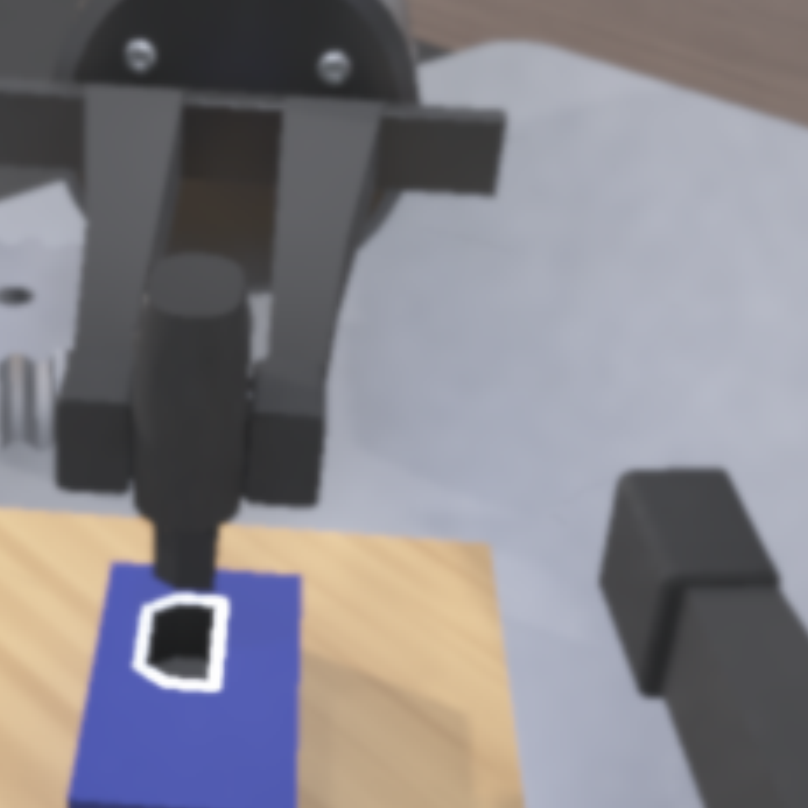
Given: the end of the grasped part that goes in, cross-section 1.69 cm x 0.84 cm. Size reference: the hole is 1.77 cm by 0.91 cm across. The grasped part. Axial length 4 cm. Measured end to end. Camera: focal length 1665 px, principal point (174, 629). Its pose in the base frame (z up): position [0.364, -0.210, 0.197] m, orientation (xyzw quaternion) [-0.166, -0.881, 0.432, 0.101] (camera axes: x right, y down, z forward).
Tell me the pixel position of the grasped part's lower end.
(186, 552)

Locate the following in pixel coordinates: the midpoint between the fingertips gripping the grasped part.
(187, 456)

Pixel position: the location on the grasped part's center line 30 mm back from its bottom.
(193, 356)

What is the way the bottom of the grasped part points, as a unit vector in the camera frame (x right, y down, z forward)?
[-0.02, 0.76, 0.65]

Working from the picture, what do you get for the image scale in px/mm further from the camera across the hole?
4.5

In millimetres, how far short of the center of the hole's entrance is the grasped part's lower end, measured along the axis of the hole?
11.0 mm

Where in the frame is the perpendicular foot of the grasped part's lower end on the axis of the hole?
(184, 573)

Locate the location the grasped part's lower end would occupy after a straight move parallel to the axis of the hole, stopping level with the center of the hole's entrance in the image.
(183, 618)

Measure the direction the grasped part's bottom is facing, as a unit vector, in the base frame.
[-0.03, -0.04, -1.00]

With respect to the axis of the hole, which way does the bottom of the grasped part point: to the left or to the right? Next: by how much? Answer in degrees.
Right, 1 degree

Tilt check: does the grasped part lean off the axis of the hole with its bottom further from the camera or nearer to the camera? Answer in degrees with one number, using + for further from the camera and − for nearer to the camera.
3

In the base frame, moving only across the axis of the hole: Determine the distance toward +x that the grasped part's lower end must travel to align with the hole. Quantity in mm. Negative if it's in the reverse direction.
2.2

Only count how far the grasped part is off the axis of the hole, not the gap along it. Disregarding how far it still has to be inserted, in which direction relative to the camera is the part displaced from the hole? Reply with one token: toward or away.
away

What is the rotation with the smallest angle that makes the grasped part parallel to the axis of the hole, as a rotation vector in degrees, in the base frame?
[3, -2, 0]
